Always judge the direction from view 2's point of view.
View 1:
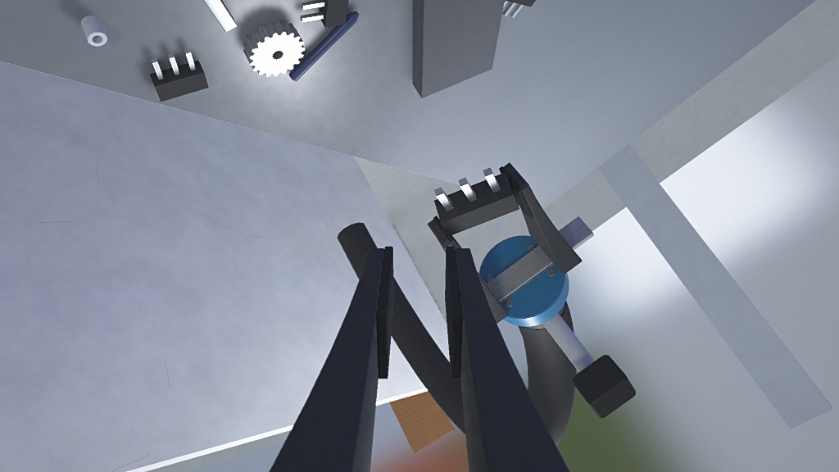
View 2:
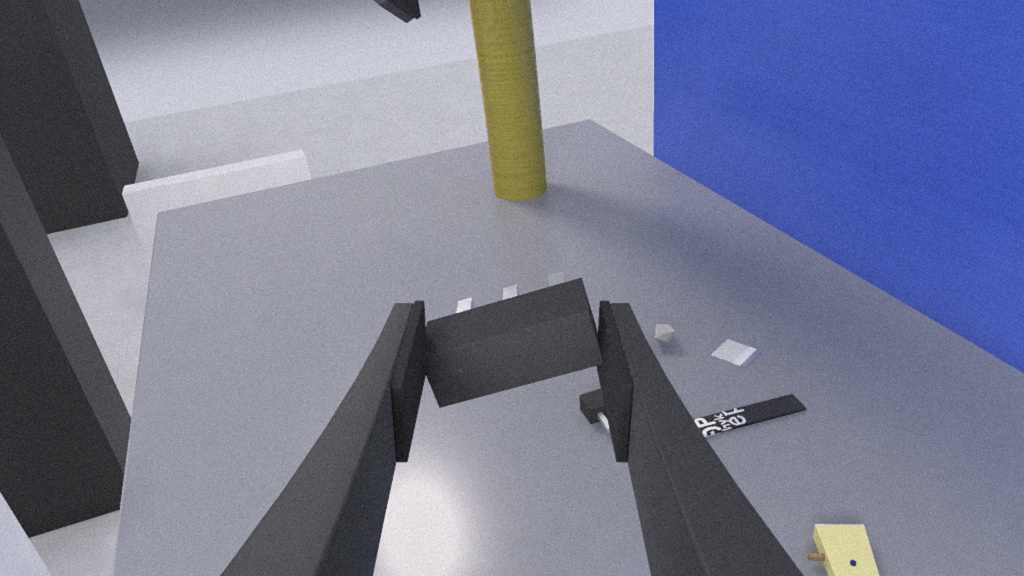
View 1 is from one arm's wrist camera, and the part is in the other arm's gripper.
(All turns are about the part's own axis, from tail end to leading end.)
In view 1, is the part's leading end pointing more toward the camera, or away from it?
toward
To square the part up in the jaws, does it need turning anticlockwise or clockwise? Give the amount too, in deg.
clockwise, 17°
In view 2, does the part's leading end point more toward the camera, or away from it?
away
